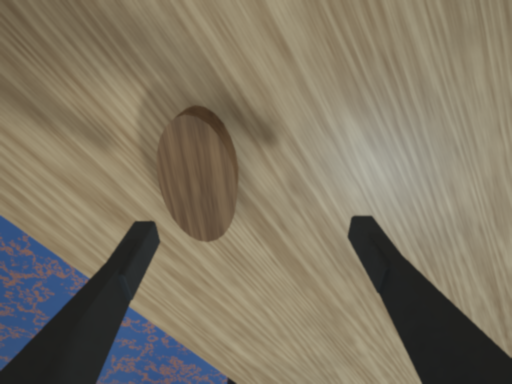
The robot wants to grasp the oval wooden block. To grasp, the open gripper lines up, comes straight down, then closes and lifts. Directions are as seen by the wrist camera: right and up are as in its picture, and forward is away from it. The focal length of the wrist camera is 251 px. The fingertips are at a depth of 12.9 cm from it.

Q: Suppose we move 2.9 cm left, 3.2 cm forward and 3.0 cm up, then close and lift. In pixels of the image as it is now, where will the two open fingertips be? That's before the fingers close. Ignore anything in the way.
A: [132, 176] and [285, 172]

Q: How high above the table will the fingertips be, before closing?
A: 2.5 cm

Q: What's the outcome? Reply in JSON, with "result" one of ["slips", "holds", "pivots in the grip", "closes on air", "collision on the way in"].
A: {"result": "holds"}

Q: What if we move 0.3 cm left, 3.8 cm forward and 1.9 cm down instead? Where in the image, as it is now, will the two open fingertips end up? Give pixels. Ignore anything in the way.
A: [175, 251] and [322, 247]

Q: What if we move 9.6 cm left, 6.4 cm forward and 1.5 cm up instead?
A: [66, 199] and [194, 196]
